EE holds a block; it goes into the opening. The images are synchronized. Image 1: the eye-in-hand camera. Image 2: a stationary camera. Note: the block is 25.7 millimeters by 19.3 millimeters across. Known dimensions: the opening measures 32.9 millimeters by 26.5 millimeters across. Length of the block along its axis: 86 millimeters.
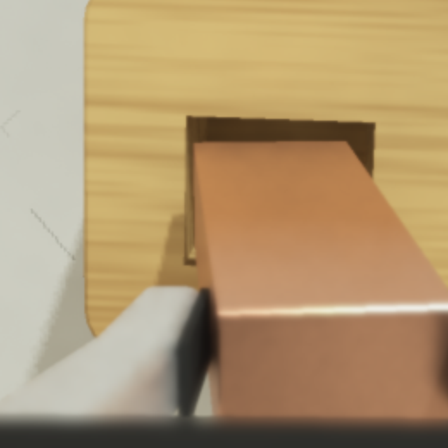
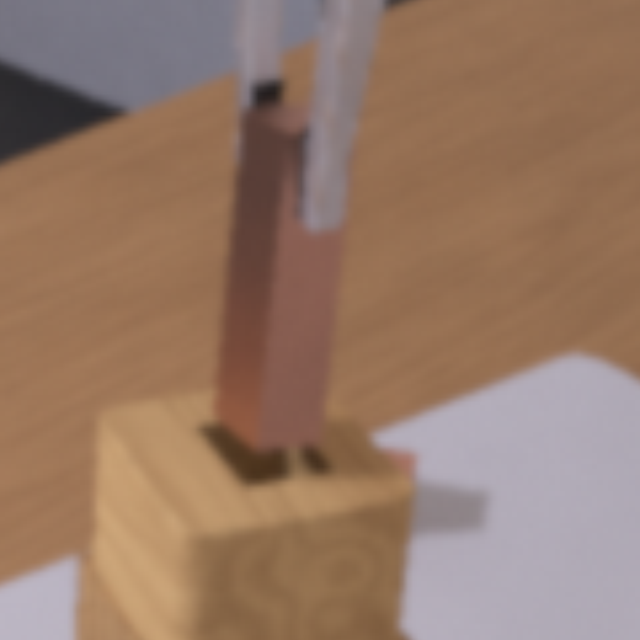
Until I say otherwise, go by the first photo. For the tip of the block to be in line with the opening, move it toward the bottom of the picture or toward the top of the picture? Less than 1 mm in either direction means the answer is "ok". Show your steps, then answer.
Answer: Tip at (269, 197), opening at (278, 194)
Gap along the axis ≈ 6.4 mm
Pushed straight in, it lands at (271, 191)
Its miss has a component of 3.0 px toward the top of the picture
Scale that way ≈ 5.65 px/mm
Offset = 3.0 / 5.65 = 0.5 mm
=> ok
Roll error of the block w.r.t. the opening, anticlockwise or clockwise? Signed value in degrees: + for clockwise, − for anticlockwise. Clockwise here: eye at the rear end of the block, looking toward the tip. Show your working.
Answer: Across its tip, its midline runs from (194, 198) to (344, 195)
Matched to the opening, that would run from (194, 196) to (344, 197)
So it's rolled about 2° anticlockwise
=> -2
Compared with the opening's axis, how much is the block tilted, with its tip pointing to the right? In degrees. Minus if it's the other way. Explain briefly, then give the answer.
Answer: Tip at (269, 197)
50 mm back along its center line: (301, 288)
If it were straight, that would be at (253, 252)
The difference has a component of 48.3 px to the right
At about 7.51 px/mm, that's 48.3 / 7.51 = 6.4 mm
Its rear end leans asin(6.4 / 50) = 7° that way, so its tip points to the left
=> -7
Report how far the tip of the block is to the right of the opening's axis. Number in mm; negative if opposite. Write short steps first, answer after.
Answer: Tip at (269, 197), opening at (278, 194)
Gap along the axis ≈ 6.4 mm
Pushed straight in, it lands at (271, 191)
Its miss has a component of 7.0 px to the left
Scale that way ≈ 5.7 px/mm
Offset = 7.0 / 5.7 = 1.2 mm
=> -1.2
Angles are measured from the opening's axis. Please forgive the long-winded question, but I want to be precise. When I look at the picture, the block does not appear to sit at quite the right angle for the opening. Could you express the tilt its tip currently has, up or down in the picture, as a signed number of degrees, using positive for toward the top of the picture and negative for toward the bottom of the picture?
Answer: +6°
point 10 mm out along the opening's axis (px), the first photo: (276, 203)
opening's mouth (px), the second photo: (264, 448)
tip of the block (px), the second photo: (266, 430)
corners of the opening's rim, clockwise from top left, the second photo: (194, 426), (283, 411), (336, 471), (244, 487)
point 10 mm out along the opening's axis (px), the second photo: (267, 416)
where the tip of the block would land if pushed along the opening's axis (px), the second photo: (265, 451)
